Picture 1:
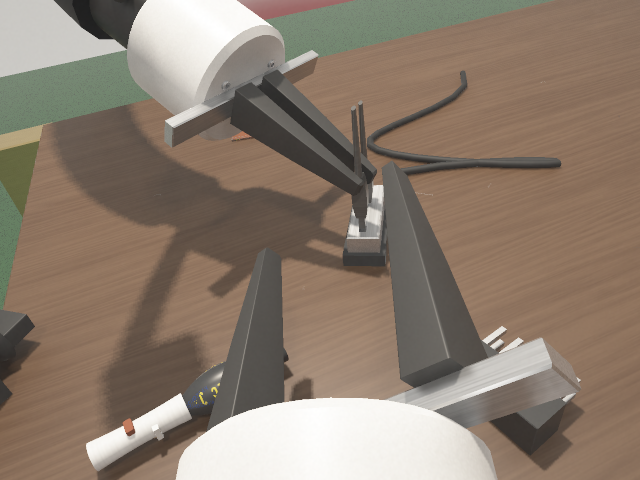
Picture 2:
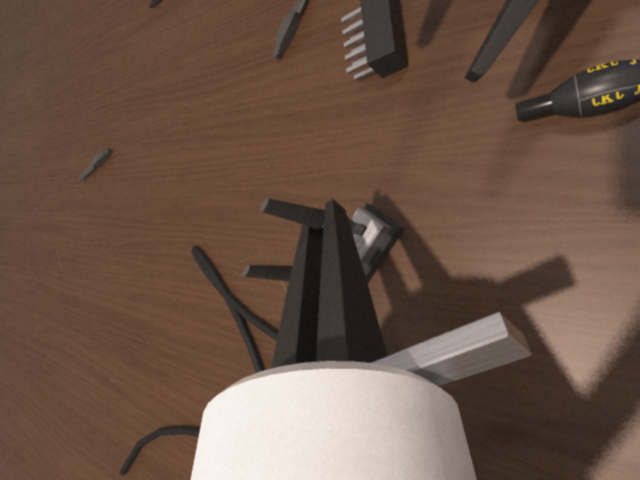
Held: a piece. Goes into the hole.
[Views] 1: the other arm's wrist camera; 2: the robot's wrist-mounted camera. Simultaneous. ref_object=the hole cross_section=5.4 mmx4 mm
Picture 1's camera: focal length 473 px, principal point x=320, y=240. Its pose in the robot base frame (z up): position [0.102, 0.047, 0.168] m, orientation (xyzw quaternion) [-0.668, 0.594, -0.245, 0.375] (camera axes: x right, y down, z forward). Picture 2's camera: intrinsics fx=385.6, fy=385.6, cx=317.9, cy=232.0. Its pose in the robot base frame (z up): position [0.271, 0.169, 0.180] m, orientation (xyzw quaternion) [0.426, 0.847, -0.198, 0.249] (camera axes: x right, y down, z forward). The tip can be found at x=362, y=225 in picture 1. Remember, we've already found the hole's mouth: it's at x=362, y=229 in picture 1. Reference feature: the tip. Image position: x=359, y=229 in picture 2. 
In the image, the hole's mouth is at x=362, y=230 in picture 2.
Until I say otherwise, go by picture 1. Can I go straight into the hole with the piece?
Yes. It's lined up and straight, so push it straight in.

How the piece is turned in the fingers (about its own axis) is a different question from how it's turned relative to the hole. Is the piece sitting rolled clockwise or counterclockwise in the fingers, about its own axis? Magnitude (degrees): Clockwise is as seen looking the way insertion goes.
28° counterclockwise

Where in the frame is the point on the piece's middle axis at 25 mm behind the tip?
x=359, y=185

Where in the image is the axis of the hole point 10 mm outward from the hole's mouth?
x=361, y=213

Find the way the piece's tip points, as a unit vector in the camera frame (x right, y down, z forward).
[0.12, 0.79, 0.60]

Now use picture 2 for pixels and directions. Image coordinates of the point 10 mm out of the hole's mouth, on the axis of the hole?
x=351, y=227

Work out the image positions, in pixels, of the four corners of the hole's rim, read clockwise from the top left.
x=362, y=223, x=367, y=227, x=361, y=236, x=356, y=232

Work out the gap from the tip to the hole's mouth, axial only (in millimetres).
2.1

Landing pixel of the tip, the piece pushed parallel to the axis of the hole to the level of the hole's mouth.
x=362, y=229

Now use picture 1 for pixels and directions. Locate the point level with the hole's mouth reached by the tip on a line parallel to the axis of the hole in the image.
x=362, y=229
